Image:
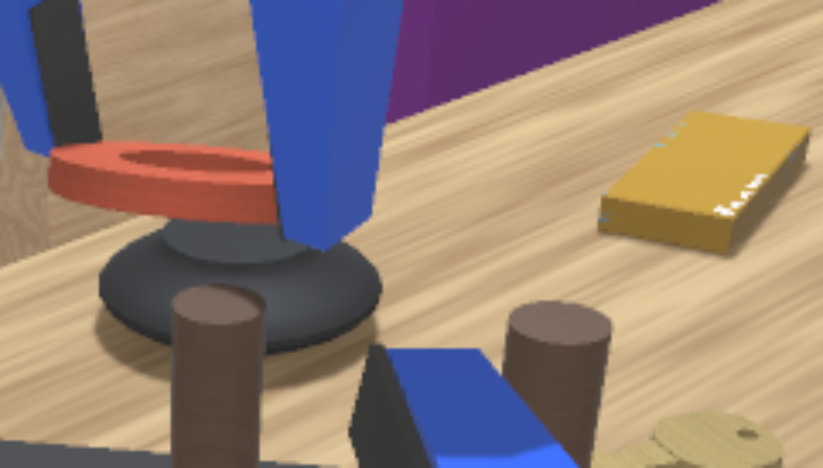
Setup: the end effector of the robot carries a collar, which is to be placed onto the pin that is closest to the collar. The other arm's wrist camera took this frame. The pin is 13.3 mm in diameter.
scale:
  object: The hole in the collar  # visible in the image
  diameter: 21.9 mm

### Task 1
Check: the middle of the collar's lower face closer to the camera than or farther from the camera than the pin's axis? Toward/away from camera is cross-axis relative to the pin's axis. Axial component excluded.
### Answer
Farther
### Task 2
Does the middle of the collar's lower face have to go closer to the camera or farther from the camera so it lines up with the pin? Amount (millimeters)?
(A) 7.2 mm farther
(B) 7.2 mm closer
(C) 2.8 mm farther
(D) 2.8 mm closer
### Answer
D
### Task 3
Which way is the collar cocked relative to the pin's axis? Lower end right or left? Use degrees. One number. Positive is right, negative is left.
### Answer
-5
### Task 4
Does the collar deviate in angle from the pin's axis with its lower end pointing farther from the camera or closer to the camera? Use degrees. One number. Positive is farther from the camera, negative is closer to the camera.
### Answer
-14
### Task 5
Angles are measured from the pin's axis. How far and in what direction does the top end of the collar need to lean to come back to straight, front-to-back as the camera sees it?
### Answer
14° toward the camera
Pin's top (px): [218, 303]
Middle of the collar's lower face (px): [193, 197]
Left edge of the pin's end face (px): [172, 303]
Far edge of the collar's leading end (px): [191, 178]
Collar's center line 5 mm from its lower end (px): [196, 162]
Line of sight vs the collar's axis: 82 degrees
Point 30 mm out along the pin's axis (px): [223, 104]
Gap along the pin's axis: 15.2 mm
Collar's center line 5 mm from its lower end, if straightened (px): [193, 164]
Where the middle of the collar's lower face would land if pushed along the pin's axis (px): [191, 294]
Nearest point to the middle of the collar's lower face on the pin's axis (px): [221, 205]
